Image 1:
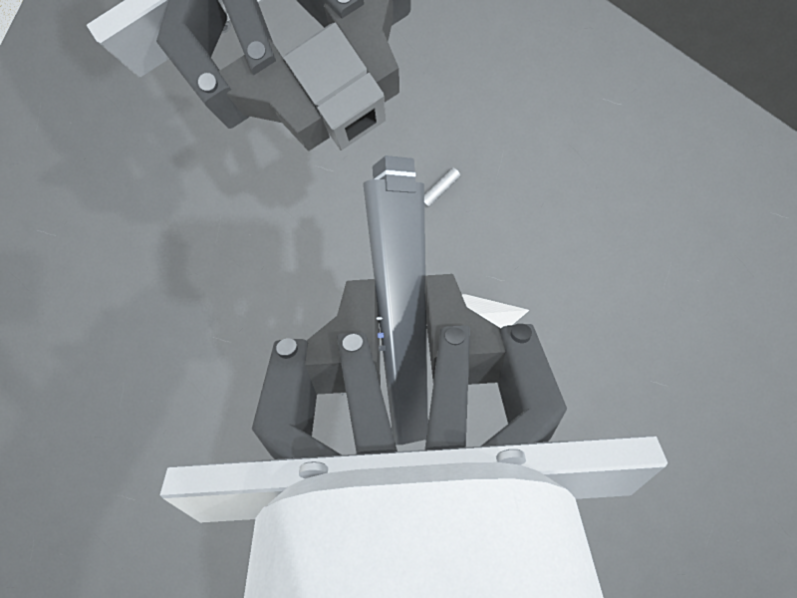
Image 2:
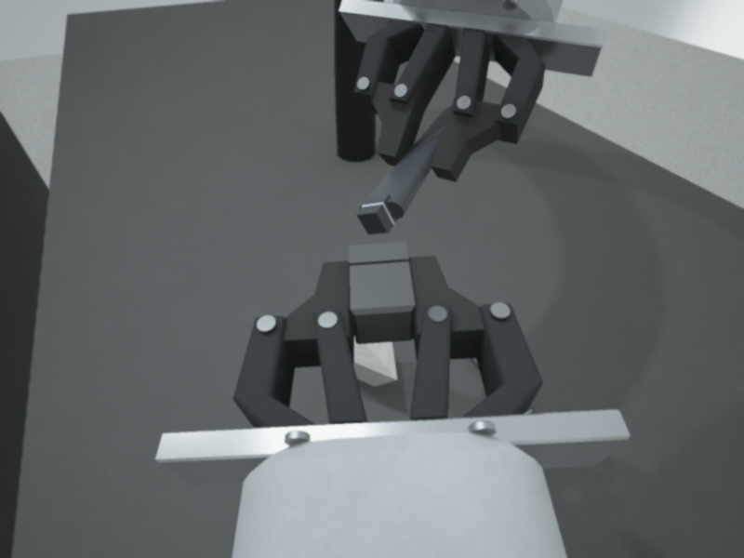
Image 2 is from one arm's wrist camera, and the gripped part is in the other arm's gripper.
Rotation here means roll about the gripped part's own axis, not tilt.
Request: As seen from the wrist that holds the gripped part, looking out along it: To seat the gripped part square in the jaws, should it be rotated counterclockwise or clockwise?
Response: counterclockwise

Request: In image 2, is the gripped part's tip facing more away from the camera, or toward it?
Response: toward

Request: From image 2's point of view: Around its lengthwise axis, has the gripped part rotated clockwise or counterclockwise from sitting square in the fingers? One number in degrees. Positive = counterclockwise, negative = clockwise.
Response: 27
